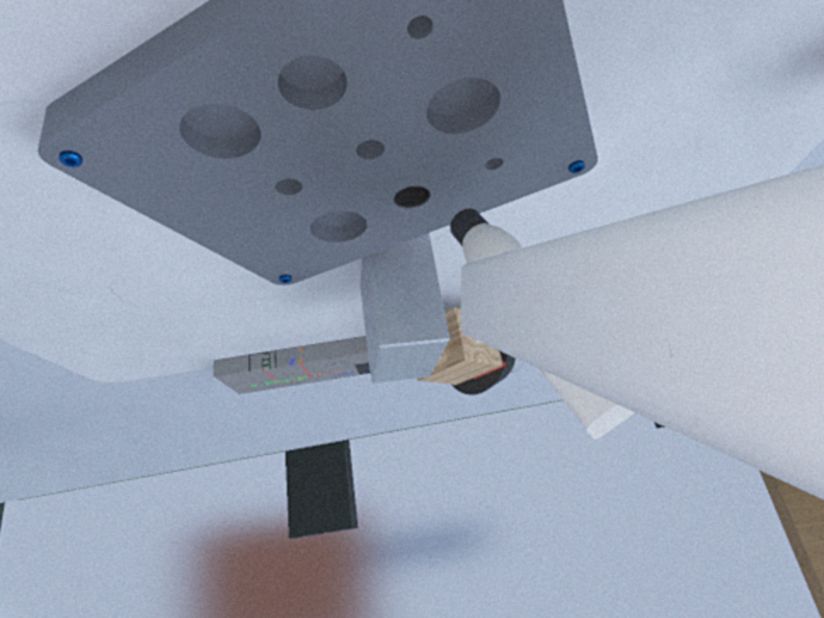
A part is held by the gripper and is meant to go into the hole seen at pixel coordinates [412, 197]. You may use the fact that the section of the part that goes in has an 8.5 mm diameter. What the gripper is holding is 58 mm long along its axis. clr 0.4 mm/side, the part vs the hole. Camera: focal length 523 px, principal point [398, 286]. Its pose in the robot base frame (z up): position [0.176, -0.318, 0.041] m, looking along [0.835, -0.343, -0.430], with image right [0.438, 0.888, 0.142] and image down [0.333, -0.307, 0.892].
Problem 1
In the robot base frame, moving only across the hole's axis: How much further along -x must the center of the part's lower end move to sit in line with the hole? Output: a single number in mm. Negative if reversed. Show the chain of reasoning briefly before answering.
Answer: Move right ≈ -11.5 mm, along [0.27, 0.96, 0.00]
Move to the far side ≈ 1.6 mm, along [0.96, -0.27, 0.00]
x: -11.5 × 0.27 + 1.6 × 0.96 = -1.6 mm
Answer: +1.6

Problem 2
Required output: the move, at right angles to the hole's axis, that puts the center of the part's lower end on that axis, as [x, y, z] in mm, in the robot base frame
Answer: [-1.7, -11.5, 0.0]

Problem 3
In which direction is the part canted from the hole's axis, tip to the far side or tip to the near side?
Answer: far side

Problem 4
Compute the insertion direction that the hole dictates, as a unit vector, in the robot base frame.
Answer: [0.00, 0.00, -1.00]

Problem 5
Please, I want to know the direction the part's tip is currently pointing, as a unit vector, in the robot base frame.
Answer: [0.16, -0.39, -0.91]

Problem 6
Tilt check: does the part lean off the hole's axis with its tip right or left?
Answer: left

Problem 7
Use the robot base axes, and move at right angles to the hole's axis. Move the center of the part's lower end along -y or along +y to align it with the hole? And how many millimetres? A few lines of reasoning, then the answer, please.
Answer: Move right ≈ -11.5 mm, along [0.27, 0.96, 0.00]
Move to the far side ≈ 1.6 mm, along [0.96, -0.27, 0.00]
y: -11.5 × 0.96 + 1.6 × -0.27 = -11.5 mm
Answer: -y, 11.5 mm

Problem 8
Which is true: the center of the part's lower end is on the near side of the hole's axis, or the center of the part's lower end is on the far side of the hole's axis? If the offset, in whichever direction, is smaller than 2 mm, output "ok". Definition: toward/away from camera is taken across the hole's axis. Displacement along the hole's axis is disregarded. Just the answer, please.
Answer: ok

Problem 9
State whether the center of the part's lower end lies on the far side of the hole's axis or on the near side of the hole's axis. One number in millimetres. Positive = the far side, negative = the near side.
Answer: -1.6

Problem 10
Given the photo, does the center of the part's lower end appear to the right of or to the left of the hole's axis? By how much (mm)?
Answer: right, 11.5 mm

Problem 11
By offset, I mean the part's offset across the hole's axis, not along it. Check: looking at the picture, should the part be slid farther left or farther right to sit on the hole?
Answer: Farther left

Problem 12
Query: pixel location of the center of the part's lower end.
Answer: [464, 222]

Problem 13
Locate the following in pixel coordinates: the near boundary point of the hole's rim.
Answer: [409, 187]

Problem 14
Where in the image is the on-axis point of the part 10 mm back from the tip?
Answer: [485, 246]

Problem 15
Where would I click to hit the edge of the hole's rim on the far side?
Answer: [414, 207]

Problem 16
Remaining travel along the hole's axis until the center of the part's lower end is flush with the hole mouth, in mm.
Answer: 11.5 mm

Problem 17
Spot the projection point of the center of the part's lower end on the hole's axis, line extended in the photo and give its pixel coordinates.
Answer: [419, 235]

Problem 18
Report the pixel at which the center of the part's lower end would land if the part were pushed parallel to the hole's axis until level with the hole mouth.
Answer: [455, 184]
